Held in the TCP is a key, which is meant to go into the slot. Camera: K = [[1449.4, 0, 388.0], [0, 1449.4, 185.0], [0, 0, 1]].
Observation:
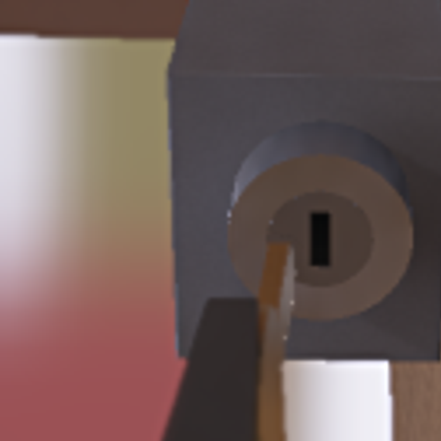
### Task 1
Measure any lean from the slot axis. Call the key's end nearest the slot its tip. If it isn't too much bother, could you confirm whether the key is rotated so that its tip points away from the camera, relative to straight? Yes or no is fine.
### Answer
Yes
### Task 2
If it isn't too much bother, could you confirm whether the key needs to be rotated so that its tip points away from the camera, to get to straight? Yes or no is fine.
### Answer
No
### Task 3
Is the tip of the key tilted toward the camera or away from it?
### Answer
away
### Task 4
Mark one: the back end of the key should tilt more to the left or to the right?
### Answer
right
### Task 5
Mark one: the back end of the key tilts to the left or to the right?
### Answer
left
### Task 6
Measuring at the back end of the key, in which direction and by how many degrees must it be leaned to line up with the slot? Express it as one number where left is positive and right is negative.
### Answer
-2°
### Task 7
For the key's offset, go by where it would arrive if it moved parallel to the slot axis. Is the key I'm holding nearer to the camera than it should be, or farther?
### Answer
It's nearer than it should be.
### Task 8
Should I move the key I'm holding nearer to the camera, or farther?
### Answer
I should move it farther.
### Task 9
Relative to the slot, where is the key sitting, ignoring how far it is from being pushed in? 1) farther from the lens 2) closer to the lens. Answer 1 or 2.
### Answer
2
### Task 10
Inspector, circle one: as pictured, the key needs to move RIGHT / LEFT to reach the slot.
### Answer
Right
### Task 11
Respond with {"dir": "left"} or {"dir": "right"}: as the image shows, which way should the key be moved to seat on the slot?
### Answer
{"dir": "right"}
